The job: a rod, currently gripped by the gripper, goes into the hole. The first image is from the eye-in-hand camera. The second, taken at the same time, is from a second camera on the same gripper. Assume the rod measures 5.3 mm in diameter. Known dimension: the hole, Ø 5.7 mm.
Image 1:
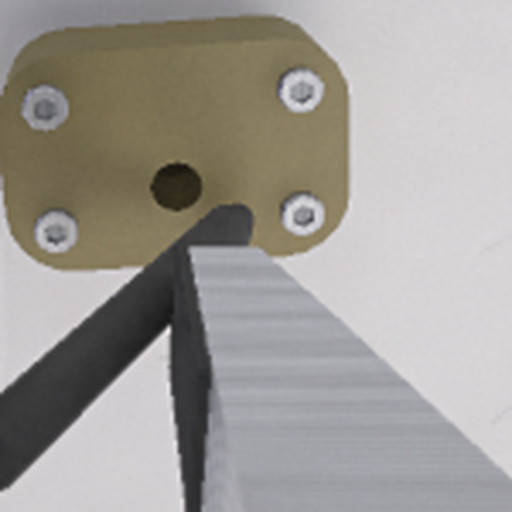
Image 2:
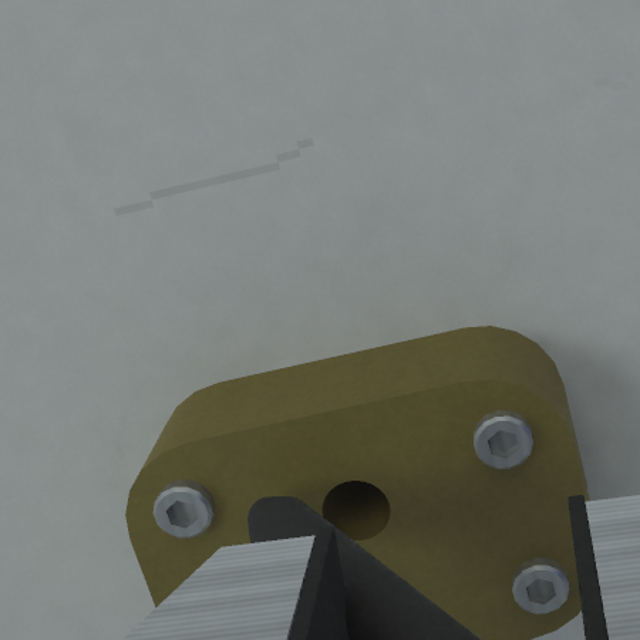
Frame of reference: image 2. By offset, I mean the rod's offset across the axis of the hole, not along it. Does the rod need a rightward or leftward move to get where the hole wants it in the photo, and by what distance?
Rightward, 7 mm
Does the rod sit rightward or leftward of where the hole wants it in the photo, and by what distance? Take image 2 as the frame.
Leftward, 7 mm
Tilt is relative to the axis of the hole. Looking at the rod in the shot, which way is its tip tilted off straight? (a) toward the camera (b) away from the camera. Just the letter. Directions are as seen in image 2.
b
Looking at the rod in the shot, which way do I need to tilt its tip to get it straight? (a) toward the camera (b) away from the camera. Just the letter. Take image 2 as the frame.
a
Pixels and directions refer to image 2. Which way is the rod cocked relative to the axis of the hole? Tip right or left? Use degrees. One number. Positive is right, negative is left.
-29
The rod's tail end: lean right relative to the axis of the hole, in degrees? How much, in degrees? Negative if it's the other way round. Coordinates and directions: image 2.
29
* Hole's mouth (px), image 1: [176, 187]
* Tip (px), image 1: [241, 216]
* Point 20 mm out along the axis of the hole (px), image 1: [195, 278]
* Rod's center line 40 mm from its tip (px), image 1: [7, 436]
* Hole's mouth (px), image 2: [356, 510]
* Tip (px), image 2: [265, 515]
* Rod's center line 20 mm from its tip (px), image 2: [381, 613]
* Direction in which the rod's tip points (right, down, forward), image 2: [-0.56, -0.16, 0.82]
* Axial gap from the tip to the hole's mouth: 3 mm
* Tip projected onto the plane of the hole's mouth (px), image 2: [270, 498]
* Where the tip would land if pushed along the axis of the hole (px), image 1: [237, 206]
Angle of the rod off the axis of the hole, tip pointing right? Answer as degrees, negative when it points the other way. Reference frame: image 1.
32
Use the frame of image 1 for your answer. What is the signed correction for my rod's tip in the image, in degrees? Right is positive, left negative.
-32°
